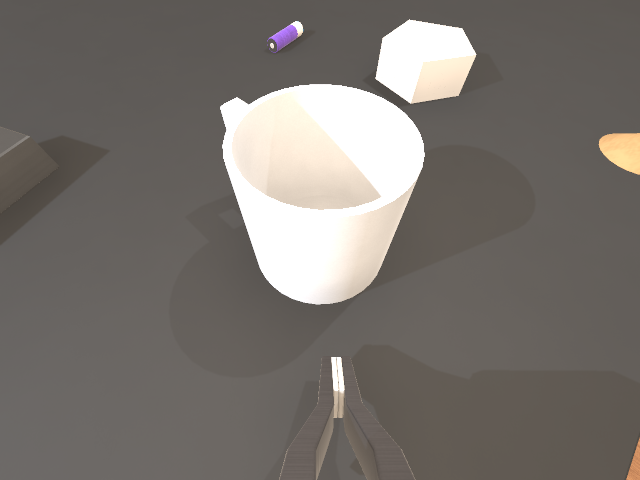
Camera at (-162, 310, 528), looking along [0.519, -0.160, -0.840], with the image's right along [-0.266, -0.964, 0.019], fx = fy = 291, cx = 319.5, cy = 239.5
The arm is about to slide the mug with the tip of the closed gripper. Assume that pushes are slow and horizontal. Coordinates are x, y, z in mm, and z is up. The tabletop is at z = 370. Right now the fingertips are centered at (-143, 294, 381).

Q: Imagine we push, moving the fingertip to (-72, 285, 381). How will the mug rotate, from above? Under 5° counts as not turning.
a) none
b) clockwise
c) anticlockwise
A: a
